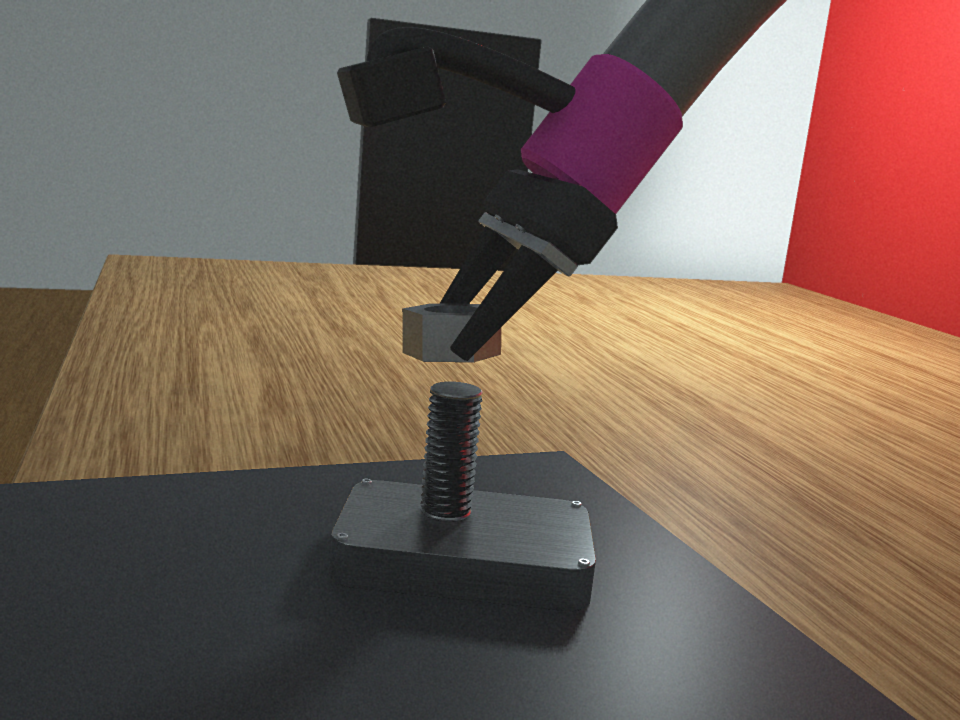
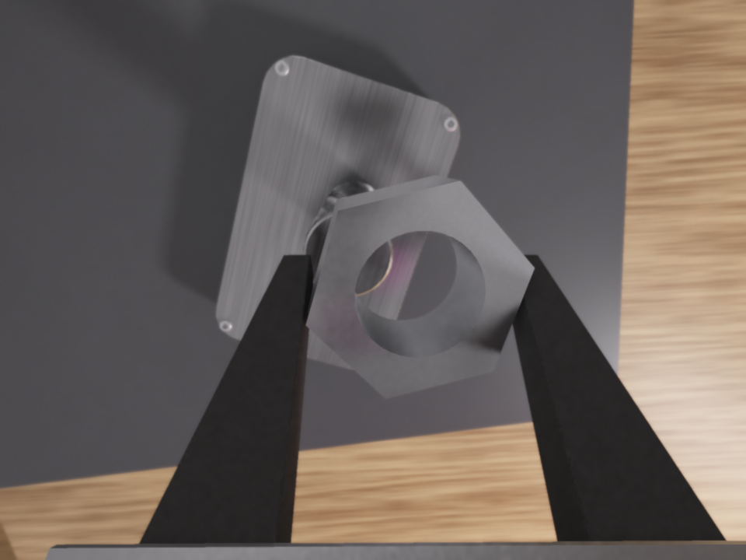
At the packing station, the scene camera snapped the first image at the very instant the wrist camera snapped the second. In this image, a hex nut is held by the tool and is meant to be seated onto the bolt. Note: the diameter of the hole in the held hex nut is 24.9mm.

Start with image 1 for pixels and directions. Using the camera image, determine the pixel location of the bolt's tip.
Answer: (456, 388)

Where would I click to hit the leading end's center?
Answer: (451, 354)

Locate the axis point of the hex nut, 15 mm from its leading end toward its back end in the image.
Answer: (451, 321)

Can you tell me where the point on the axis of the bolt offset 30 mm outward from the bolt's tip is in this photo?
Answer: (462, 322)

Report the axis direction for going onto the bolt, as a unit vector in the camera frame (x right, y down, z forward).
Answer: [-0.09, 0.97, 0.24]

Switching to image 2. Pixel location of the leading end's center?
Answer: (403, 269)

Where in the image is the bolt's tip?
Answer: (348, 255)

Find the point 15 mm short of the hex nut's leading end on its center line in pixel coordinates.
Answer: (415, 288)

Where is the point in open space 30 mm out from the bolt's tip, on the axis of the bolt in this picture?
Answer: (341, 300)

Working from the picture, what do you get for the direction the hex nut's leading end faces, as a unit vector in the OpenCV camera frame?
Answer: [-0.09, -0.27, 0.96]

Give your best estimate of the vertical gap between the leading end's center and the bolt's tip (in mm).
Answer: 12.1

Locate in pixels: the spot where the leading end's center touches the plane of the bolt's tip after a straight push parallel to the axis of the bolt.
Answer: (400, 254)

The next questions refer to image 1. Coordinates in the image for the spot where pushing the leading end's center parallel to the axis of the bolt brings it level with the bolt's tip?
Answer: (449, 379)

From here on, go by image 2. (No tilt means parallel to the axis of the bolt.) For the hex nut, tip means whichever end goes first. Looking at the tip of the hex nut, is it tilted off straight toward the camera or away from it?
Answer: Away

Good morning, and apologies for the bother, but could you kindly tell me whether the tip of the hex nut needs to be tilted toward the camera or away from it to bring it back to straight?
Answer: Toward

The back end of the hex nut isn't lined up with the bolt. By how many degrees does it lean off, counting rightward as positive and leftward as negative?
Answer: +4.9°

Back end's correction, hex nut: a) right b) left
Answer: b

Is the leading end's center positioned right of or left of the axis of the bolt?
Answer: right

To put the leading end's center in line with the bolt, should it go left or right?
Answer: left

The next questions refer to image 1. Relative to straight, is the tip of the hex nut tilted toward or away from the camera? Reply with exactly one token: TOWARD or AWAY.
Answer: TOWARD

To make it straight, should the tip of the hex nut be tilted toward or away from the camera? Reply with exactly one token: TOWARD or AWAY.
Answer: AWAY
